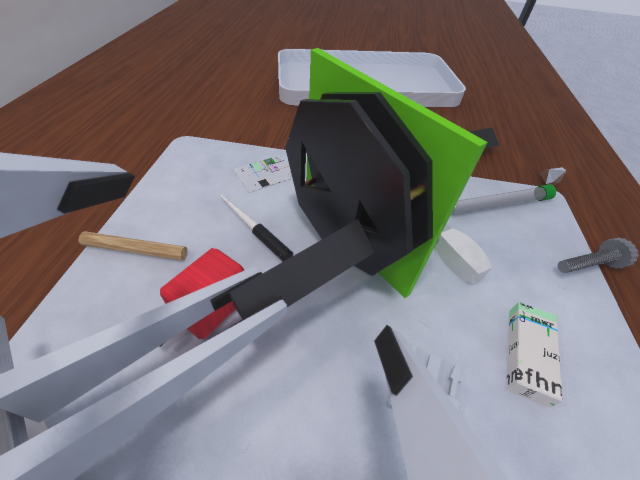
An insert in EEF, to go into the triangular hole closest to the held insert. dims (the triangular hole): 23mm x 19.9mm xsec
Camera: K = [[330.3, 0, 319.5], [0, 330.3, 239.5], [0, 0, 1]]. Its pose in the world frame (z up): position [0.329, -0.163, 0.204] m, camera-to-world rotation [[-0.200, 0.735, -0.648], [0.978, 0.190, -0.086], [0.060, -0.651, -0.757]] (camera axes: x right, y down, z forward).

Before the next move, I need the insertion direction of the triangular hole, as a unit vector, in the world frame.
[-0.76, 0.65, 0.00]

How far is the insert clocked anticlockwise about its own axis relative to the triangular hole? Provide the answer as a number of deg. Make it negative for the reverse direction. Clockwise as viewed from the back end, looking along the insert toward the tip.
-8

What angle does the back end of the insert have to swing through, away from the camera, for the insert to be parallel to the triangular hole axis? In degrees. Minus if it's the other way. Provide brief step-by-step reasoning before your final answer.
If it were straight, the insert would be seen about 57° from end-on
It's seen about 64° from end-on
Its back end leans 64 - 57 = 7° further from the camera, so its tip points nearer to the camera
=> -7

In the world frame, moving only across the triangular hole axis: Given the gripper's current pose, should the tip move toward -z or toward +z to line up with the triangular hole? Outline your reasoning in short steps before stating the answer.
Move toward the bottom of the picture ≈ -7.7 mm, along [0.56, 0.65, -0.51]
Move further from the camera ≈ -3.8 mm, along [-0.33, -0.39, -0.86]
z: -7.7 × -0.51 + -3.8 × -0.86 = 7.2 mm
=> +z

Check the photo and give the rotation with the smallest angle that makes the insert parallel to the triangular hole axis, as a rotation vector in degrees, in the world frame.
[-4, -4, 3]

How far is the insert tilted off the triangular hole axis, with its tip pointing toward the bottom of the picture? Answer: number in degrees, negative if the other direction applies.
-1

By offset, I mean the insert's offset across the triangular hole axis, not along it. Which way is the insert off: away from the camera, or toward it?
away

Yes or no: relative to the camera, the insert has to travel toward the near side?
Yes

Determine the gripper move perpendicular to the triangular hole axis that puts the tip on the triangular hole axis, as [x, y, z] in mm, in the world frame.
[-3.0, -3.5, 7.2]
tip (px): (362, 236)
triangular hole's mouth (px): (364, 220)
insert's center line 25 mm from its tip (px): (329, 256)
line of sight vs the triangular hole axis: 56°
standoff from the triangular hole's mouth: 4.0 mm
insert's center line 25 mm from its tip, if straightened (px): (330, 254)
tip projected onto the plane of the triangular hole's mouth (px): (367, 233)
